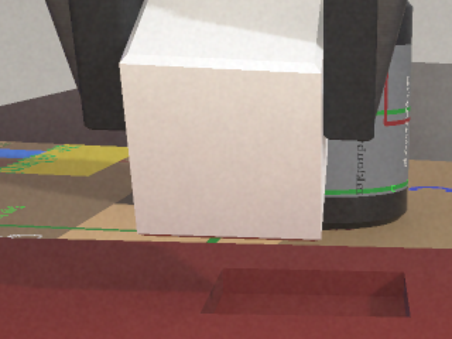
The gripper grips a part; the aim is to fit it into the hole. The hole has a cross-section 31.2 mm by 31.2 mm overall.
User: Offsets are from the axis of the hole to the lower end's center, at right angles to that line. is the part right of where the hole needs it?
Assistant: no
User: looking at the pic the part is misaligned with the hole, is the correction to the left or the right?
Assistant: to the right
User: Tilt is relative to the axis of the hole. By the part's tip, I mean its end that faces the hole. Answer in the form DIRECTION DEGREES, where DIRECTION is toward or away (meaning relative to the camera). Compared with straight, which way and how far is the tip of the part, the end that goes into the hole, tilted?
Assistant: away 22
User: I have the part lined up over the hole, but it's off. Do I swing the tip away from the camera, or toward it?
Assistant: Toward the camera.
